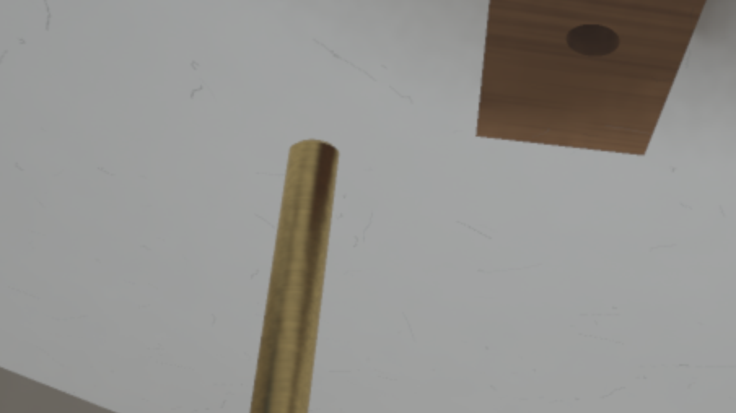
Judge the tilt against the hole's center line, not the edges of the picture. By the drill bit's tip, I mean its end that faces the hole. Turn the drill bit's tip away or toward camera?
away
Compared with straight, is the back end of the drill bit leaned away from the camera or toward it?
Away from the camera
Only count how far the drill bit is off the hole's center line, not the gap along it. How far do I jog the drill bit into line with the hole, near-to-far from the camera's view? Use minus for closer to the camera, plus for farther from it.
-14.9 mm
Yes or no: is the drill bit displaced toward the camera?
No
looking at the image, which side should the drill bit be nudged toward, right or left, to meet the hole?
right
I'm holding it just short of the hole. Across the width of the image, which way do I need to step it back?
To the right.
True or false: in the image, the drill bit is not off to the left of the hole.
False
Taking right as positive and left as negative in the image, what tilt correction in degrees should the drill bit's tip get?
5.3°
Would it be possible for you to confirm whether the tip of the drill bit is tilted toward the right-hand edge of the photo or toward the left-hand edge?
It is tilted toward the left-hand edge.
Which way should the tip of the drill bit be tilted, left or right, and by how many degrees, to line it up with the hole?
Right, 5.3 degrees
